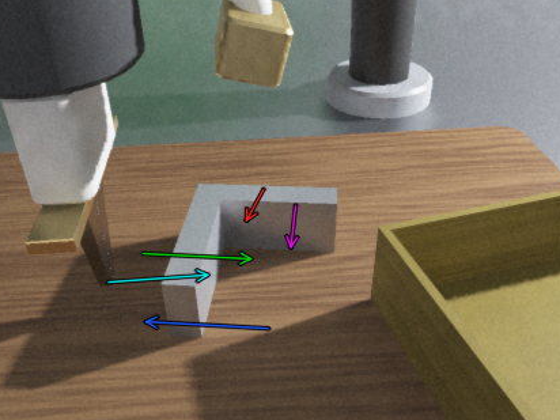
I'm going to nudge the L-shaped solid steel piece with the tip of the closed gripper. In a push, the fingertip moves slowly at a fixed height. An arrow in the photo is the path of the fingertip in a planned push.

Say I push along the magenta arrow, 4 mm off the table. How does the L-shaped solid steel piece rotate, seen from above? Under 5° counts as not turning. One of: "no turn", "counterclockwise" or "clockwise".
clockwise
